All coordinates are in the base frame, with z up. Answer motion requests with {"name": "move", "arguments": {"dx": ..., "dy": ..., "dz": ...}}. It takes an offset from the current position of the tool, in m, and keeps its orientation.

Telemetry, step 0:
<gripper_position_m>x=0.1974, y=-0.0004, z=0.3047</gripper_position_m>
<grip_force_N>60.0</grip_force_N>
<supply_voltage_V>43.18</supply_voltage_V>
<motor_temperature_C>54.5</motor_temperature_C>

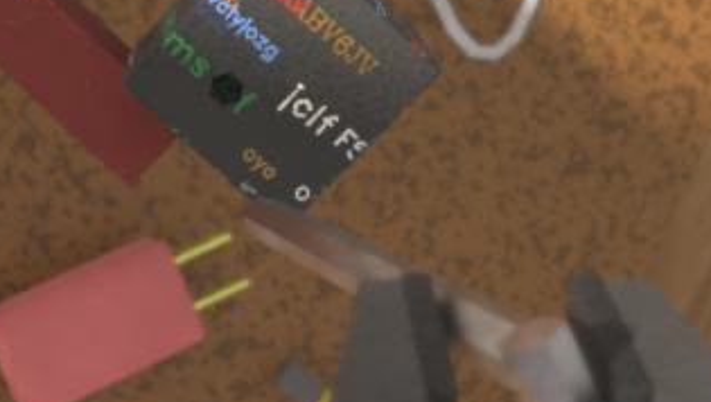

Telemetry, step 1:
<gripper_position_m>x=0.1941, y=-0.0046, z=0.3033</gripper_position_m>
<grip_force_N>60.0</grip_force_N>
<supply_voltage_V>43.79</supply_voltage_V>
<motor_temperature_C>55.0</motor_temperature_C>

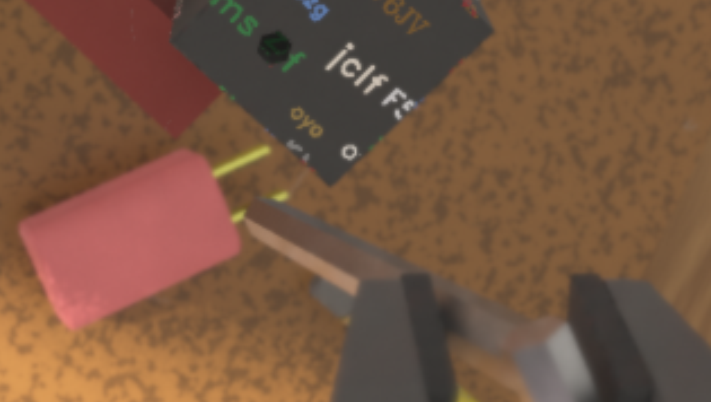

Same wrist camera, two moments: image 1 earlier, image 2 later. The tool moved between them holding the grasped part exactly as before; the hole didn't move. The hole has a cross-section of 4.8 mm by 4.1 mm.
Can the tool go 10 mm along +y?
{"name": "move", "arguments": {"dx": 0.0000, "dy": 0.0100, "dz": 0.0000}}
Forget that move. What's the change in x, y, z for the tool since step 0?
x=-0.0033, y=-0.0042, z=-0.0014
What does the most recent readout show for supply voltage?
43.79 V
